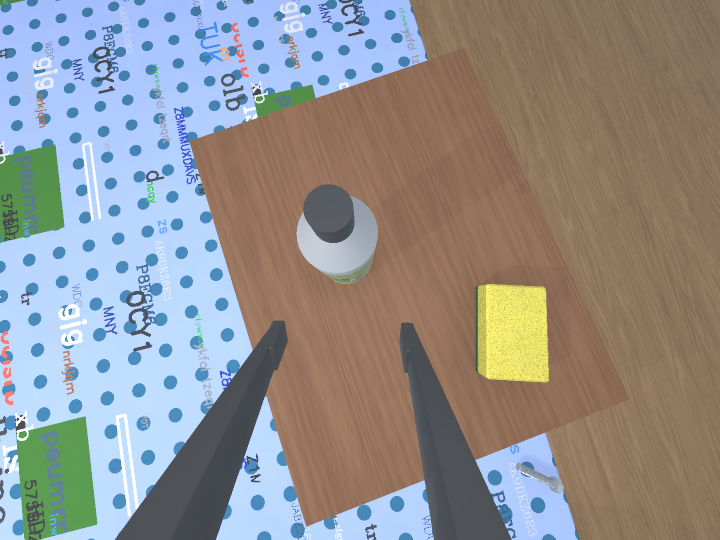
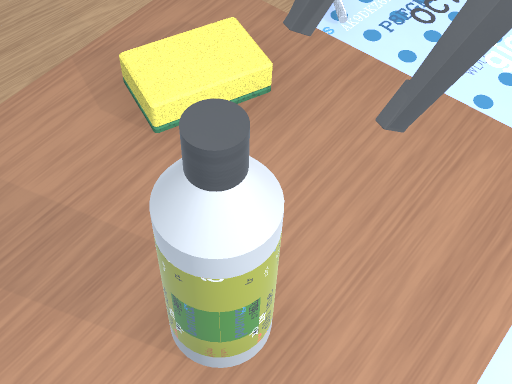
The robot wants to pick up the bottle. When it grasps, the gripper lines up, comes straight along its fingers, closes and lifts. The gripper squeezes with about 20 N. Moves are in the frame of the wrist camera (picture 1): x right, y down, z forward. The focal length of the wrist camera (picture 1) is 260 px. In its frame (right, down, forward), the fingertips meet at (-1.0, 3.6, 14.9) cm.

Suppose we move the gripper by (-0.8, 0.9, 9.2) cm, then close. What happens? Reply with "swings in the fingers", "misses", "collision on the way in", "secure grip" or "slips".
misses

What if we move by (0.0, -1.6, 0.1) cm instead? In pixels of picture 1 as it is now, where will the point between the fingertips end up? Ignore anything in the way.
(343, 304)

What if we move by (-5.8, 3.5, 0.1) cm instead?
(242, 392)

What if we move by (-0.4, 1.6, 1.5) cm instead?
(338, 351)

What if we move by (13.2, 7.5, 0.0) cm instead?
(574, 462)
